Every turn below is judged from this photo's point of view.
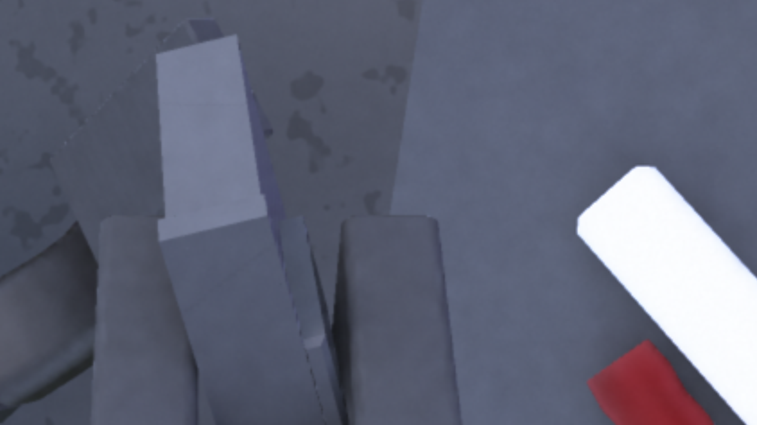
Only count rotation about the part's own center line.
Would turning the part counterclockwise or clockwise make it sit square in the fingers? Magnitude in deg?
clockwise, 14 degrees
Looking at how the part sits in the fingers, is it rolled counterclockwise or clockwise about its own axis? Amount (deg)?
counterclockwise, 14 degrees
